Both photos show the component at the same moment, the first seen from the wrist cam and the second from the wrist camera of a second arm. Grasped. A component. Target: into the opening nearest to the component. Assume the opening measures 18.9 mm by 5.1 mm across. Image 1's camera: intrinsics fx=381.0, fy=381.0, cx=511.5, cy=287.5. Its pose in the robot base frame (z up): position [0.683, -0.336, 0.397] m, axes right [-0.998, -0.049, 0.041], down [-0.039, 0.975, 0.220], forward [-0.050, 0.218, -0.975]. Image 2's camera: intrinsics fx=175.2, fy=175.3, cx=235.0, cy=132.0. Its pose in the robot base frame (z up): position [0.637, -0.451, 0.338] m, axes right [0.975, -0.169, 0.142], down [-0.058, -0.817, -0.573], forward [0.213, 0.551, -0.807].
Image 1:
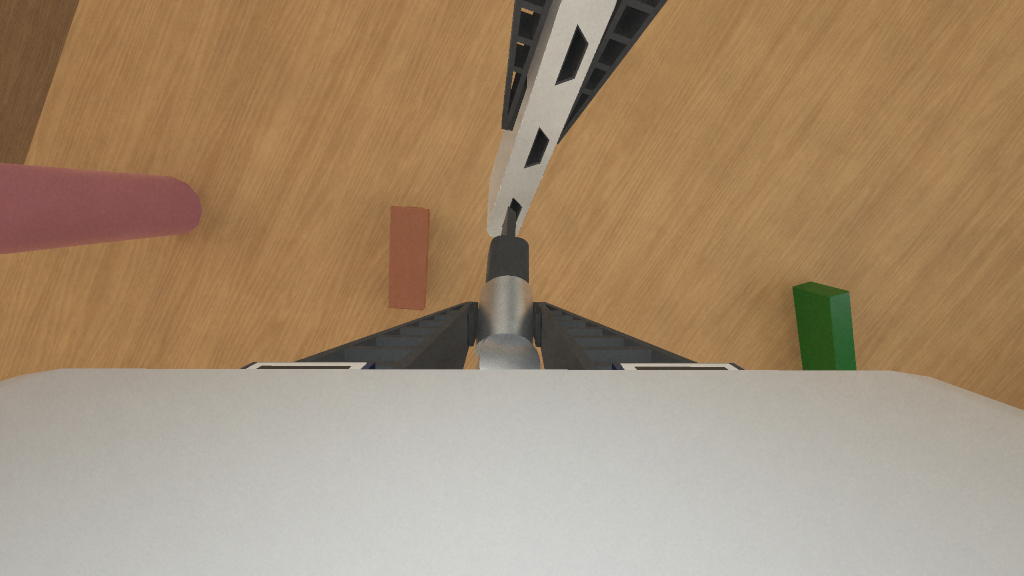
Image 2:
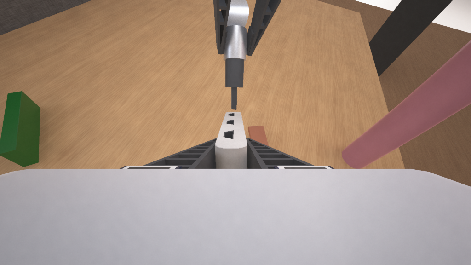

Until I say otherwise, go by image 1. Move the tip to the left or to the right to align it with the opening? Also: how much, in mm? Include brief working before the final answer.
Tip at (509, 219), opening at (513, 214)
Gap along the axis ≈ 6.5 mm
Pushed straight in, it lands at (509, 211)
Its miss has a component of 3.8 px to the left
Scale that way ≈ 1.93 px/mm
Offset = 3.8 / 1.93 = 2.0 mm
Answer: 2.0 mm right
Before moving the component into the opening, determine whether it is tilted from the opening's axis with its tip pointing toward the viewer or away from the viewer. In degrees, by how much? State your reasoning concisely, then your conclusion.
If it were straight, the component would be seen about 43° from end-on
It's seen about 42° from end-on
Its rear end leans 43 - 42 = 1° toward the viewer, so its tip points away from the viewer
Answer: 1° away
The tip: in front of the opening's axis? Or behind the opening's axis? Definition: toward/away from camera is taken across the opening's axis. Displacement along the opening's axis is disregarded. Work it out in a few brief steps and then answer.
Image 1: tip at (509, 219), opening at (513, 214)
Image 2: tip at (233, 108), opening at (231, 114)
Let g be the gap along the axis, d the offset away from image 1's camera, and s the offset to the right in image 1
s ≈ -2.0 mm
In image 1 it looks 2.7 mm out along the axis: 0.67 g + 0.75 d + 0.01 s = 2.7
In image 2 it looks 6.1 mm out along the axis: 0.99 g + 0.16 d - 0.04 s = 6.1
Solving: g = 6.4 mm, d = -2.1 mm
Answer: In front
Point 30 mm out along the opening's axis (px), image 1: (513, 257)
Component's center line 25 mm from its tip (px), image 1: (507, 256)
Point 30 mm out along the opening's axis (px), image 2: (231, 85)
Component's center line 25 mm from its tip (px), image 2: (234, 84)
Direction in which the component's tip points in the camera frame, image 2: [-0.02, 0.96, 0.26]
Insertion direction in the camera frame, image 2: [0.00, 0.96, 0.26]
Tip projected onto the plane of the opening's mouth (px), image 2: (233, 114)
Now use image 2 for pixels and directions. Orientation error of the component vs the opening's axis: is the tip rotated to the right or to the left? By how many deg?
1° left
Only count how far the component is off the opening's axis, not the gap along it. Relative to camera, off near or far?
Near
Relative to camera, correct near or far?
Far
